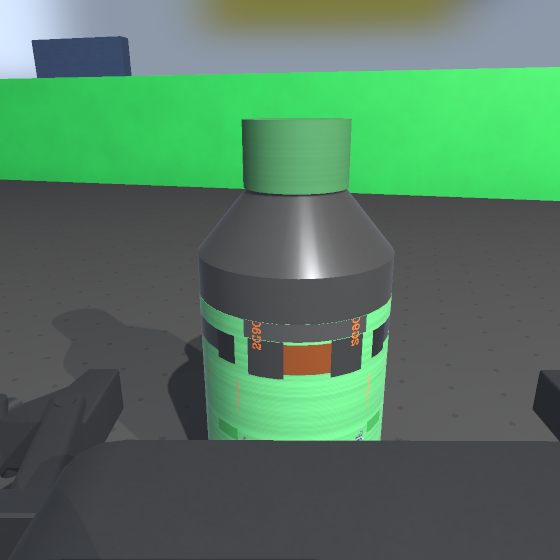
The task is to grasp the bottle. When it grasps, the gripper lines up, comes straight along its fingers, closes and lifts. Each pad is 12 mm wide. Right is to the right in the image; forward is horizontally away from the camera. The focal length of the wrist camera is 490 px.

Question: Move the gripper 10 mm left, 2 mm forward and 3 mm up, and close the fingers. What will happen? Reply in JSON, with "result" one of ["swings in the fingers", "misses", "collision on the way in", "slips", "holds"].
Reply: {"result": "slips"}

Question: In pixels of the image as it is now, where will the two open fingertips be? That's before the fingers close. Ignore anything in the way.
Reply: [86, 375] and [495, 376]
